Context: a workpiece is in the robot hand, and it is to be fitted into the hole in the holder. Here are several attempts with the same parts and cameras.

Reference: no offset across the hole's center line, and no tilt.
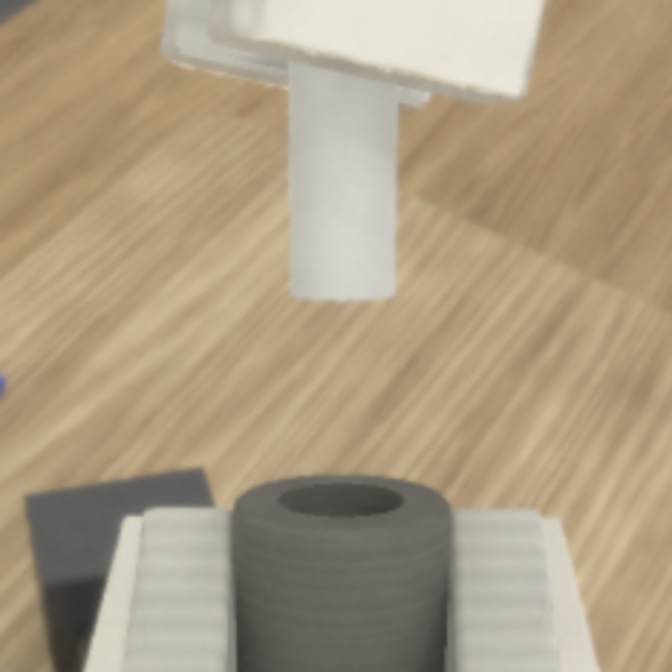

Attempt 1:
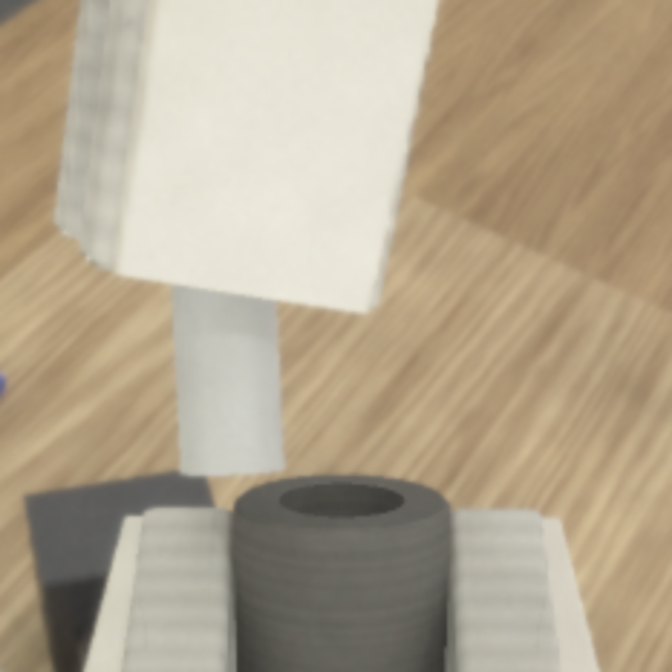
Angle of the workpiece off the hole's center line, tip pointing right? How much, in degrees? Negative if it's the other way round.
1.8

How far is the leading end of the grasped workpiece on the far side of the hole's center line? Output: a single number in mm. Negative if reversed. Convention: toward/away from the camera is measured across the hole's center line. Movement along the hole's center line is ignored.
-2
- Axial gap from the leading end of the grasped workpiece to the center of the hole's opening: 3 mm
